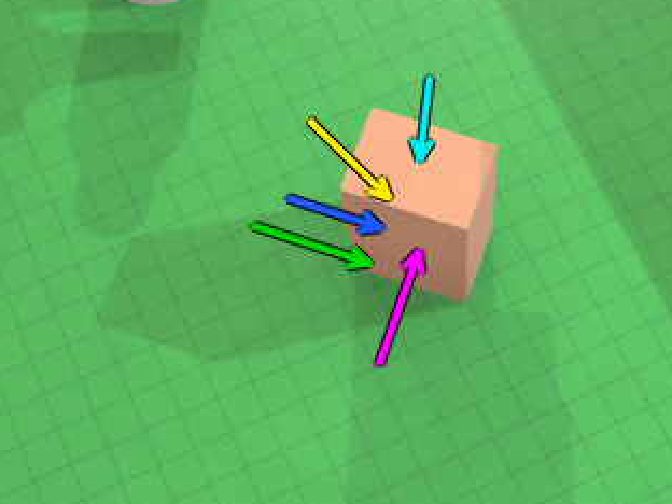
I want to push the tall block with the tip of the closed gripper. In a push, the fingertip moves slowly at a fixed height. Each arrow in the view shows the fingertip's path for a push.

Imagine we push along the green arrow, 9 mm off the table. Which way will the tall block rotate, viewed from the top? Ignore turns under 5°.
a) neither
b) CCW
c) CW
b
